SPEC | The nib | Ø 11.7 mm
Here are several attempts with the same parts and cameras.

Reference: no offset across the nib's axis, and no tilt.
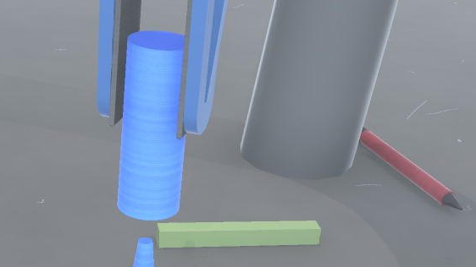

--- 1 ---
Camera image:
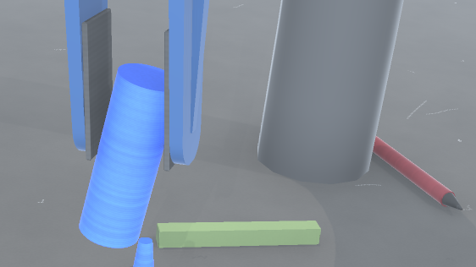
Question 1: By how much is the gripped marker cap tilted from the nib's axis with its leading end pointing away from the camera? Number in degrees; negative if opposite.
2

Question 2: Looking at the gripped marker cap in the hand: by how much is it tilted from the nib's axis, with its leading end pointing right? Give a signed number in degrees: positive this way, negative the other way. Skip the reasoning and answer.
-10

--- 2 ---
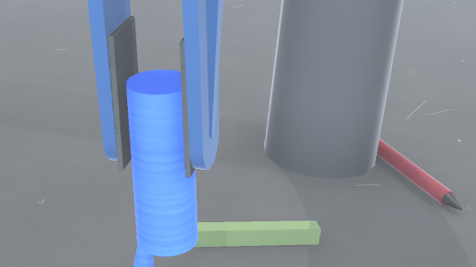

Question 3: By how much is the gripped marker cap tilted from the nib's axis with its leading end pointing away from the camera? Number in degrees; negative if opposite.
3

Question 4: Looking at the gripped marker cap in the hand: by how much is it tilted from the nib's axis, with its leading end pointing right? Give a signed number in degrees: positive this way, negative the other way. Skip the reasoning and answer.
7

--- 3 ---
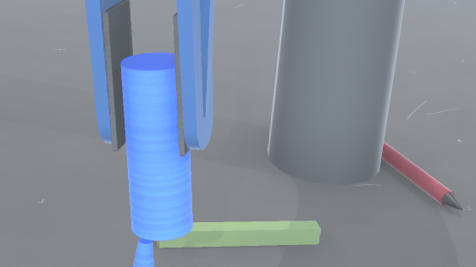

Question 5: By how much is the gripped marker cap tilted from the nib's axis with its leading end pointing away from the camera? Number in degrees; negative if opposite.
-2

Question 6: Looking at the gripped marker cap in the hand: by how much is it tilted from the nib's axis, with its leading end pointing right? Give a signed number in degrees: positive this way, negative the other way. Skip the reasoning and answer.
7

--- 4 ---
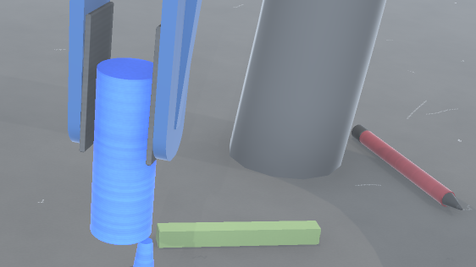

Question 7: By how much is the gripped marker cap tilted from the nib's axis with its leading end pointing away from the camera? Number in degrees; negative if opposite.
1

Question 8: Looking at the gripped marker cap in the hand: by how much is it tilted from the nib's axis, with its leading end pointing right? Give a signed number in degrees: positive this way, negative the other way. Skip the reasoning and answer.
0

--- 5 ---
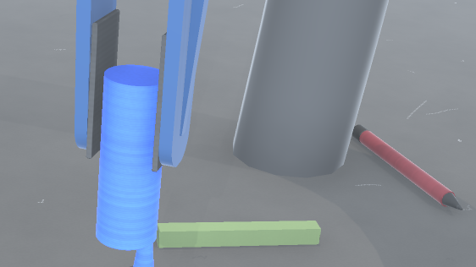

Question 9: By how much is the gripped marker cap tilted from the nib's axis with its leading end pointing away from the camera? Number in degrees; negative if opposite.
0

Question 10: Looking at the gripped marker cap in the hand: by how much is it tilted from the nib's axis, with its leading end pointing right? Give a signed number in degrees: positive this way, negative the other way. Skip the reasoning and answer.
0
